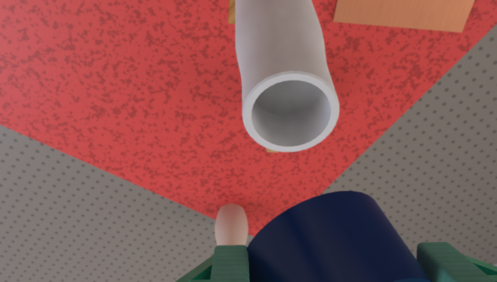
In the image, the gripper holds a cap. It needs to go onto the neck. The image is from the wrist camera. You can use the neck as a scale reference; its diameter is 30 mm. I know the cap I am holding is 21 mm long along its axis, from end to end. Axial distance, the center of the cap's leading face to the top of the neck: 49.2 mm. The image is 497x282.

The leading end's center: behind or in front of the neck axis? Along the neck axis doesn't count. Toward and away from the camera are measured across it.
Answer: behind
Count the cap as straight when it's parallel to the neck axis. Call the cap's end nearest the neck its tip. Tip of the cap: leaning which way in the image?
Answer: Left
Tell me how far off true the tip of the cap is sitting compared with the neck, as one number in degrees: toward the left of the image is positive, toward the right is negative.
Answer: 17°
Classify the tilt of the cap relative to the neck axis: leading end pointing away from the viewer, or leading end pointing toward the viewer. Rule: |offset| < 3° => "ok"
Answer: toward
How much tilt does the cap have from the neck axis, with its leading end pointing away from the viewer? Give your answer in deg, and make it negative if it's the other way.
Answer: -11
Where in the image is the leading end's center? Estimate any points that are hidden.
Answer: (311, 241)
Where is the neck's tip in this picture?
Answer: (291, 115)
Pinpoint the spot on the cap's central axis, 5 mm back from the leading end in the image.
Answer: (321, 259)
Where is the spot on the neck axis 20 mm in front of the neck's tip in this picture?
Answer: (297, 155)
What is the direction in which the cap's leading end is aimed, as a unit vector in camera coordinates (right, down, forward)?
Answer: [-0.34, -0.66, 0.67]
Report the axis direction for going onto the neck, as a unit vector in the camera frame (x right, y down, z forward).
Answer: [-0.02, -0.60, 0.80]
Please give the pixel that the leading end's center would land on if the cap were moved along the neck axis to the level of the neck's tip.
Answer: (291, 117)
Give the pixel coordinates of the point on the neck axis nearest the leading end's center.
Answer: (311, 238)
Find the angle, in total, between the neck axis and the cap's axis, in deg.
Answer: 20
